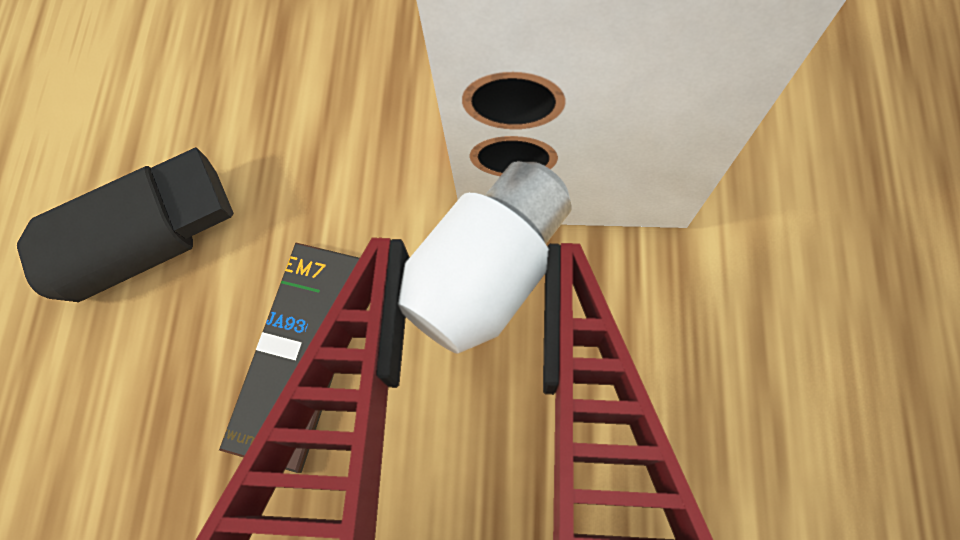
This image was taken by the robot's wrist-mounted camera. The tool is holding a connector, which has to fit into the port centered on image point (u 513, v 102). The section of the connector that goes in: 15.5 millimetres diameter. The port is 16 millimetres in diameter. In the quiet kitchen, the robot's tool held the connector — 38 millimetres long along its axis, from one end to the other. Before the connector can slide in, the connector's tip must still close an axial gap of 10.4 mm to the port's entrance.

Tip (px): (545, 181)
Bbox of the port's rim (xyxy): [471, 78, 555, 124]
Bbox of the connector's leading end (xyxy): [524, 162, 568, 199]
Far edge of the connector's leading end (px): (543, 193)
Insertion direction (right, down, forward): [0.05, -0.95, 0.30]

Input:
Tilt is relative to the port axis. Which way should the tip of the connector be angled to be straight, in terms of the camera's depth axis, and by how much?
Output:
Toward the camera, 5°

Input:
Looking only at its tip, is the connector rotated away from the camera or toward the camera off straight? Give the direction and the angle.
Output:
Away from the camera, 5°

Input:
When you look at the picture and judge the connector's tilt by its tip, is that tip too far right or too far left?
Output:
The tip is too far right.

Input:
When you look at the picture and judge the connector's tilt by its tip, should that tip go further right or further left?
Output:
The tip should go further left.

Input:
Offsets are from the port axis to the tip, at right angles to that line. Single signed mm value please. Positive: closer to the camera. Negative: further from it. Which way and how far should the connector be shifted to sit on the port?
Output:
12

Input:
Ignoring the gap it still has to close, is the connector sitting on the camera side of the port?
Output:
No

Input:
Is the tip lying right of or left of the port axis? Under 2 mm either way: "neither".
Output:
Right

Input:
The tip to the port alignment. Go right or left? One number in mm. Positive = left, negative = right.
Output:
+7
